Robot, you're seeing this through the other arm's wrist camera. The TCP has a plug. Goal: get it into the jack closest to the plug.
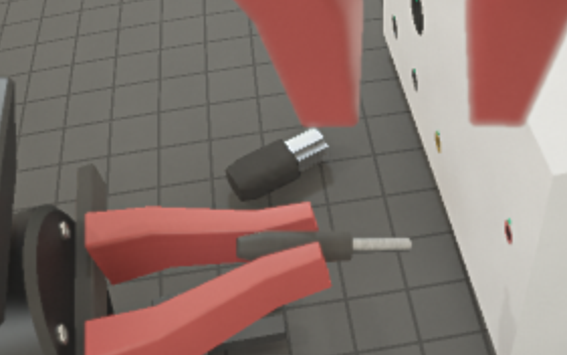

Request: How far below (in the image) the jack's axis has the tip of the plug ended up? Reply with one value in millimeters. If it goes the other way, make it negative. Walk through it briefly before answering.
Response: Tip at (409, 244), jack at (508, 232)
Gap along the axis ≈ 27.8 mm
Pushed straight in, it lands at (503, 226)
Its miss has a component of 6.5 px toward the top of the picture
Scale that way ≈ 3.51 px/mm
Offset = 6.5 / 3.51 = 1.9 mm
Answer: -1.9

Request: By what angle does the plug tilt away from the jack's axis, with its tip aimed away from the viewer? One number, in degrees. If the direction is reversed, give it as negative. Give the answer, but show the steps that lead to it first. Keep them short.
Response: If it were straight, the plug would be seen about 81° from end-on
It's seen about 67° from end-on
Its rear end leans 81 - 67 = 14° toward the viewer, so its tip points away from the viewer
Answer: 14

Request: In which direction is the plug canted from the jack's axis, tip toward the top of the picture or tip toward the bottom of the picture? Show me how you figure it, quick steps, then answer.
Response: Tip at (409, 244)
30 mm back along its center line: (305, 246)
If it were straight, that would be at (303, 264)
The difference has a component of 16.7 px toward the top of the picture
At about 3.68 px/mm, that's 16.7 / 3.68 = 4.5 mm
Its rear end leans asin(4.5 / 30) = 9° that way, so its tip points toward the bottom of the picture
Answer: down

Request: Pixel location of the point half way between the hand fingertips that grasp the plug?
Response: (320, 244)

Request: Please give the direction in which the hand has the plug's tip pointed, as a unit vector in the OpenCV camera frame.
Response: [0.92, 0.00, 0.39]

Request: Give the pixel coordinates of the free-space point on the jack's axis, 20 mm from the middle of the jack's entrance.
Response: (440, 245)

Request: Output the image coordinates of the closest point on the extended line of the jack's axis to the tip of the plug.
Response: (412, 250)

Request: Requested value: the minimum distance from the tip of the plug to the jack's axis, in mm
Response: 4.0
